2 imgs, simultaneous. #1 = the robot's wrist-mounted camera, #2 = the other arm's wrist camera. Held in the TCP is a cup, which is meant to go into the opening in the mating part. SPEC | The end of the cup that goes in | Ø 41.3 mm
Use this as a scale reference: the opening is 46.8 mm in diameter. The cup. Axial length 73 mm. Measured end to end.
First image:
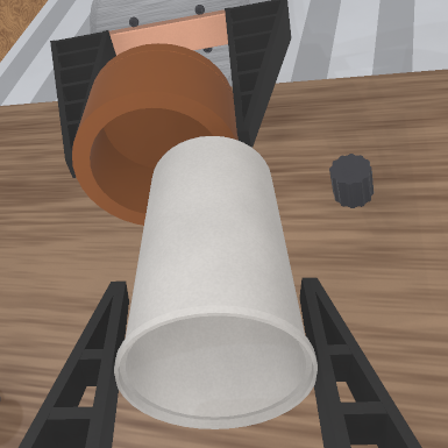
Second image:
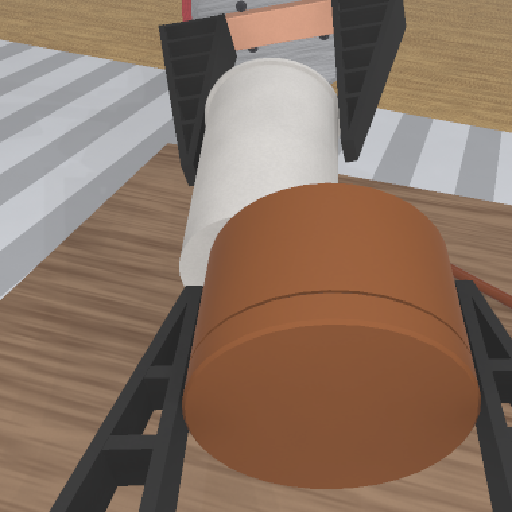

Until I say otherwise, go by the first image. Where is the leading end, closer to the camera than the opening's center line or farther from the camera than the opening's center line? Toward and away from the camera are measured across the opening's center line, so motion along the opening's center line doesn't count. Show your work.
The first image: leading end at (211, 185), opening at (156, 165)
The second image: leading end at (258, 273), opening at (328, 275)
Let g be the gap along the axis, d the offset away from the first image's camera, and s the offset to the right in the first image
s ≈ 19.4 mm
In the first image it looks 4.9 mm out along the axis: 0.6 g + 0.8 d - 0.07 s = 4.9
In the second image it looks 1.0 mm out along the axis: 0.74 g - 0.65 d - 0.16 s = 1.0
Solving: g = 7.5 mm, d = 2.2 mm
Answer: farther

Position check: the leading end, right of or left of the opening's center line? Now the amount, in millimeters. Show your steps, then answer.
Leading end at (211, 185), opening at (156, 165)
Gap along the axis ≈ 7.5 mm
Pushed straight in, it lands at (211, 172)
Its miss has a component of 54.9 px right
Scale that way ≈ 2.83 px/mm
Offset = 54.9 / 2.83 = 19.4 mm
Answer: right, 19.4 mm

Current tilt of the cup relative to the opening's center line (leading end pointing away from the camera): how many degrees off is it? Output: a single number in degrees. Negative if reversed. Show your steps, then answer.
If it were straight, the cup would be seen about 39° from end-on
It's seen about 39° from end-on
Its back end leans 39 - 39 = 0°
Answer: 0
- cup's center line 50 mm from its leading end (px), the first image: (214, 301)
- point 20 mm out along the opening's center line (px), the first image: (152, 202)
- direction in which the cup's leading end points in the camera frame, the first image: [-0.01, -0.61, 0.80]
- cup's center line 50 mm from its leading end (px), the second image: (270, 157)
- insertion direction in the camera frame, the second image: [0.01, 0.58, -0.81]
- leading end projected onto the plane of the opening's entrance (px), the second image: (256, 295)
